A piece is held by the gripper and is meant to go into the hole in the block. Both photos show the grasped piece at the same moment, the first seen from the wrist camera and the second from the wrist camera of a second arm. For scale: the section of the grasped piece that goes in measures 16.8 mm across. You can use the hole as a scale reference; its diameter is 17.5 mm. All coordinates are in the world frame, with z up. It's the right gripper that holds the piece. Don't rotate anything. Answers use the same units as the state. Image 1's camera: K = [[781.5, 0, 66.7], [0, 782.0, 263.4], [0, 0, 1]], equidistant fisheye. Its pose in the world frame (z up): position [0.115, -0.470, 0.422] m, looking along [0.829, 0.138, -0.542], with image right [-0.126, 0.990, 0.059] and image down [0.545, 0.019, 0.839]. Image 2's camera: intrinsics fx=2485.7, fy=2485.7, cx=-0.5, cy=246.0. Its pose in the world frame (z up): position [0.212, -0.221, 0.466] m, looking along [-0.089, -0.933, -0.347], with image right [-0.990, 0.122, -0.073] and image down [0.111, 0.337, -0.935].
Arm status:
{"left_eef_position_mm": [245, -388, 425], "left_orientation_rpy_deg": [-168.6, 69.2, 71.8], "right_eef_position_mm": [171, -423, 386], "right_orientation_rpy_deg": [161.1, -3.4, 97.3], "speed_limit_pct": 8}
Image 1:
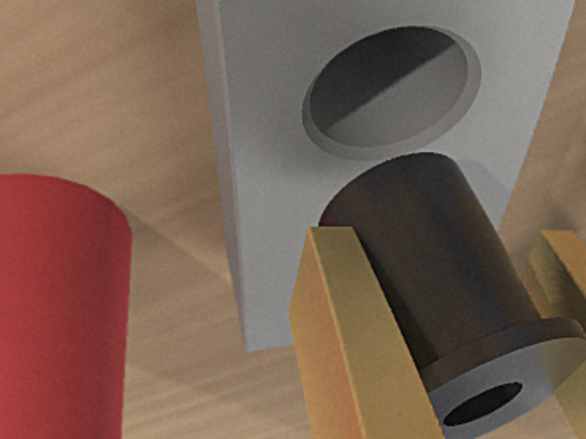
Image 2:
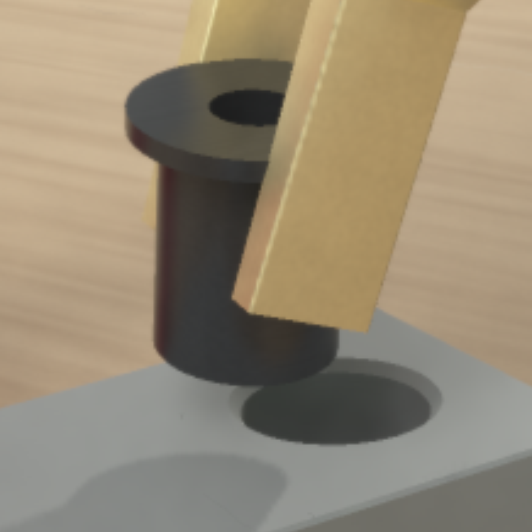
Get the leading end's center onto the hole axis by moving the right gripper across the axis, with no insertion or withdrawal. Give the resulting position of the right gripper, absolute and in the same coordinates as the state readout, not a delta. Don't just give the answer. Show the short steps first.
Now at [171, -423, 386]
Move by [-8, -1, 0]
x: 171 - 8 = 163
y: -423 - 1 = -424
z: 386 + 0 = 386
Final answer: [163, -424, 386]
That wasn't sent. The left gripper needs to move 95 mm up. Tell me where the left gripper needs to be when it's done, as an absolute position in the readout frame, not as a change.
[245, -388, 520]
